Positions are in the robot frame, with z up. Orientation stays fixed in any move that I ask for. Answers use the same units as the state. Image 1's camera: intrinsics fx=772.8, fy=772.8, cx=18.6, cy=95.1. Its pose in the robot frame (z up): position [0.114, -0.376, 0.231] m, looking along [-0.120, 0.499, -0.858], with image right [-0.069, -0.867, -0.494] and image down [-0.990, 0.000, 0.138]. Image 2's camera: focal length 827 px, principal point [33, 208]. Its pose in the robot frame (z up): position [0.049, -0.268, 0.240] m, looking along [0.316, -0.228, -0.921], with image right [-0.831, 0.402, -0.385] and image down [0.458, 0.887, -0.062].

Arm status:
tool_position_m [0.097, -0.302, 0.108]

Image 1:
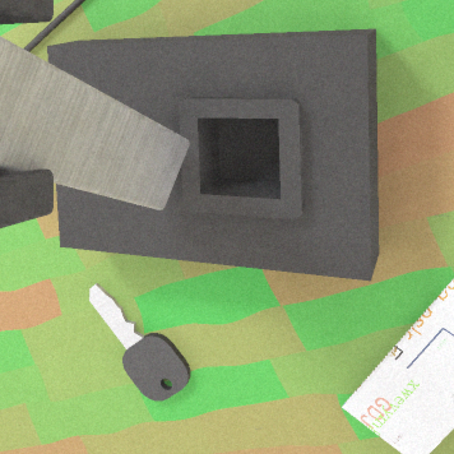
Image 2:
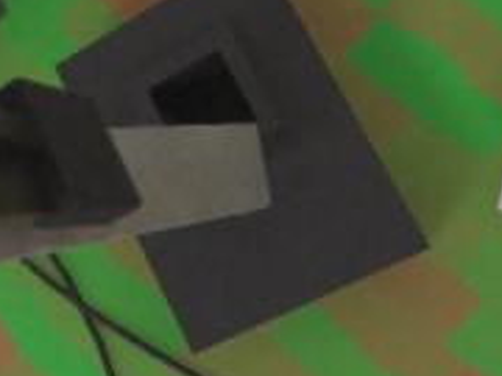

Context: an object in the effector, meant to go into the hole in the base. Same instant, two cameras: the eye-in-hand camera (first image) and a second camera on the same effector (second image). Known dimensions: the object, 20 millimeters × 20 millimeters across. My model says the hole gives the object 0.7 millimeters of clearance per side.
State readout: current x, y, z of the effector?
[0.097, -0.302, 0.108]

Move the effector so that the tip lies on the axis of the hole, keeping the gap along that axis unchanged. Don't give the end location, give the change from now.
[-0.001, -0.022, 0.000]
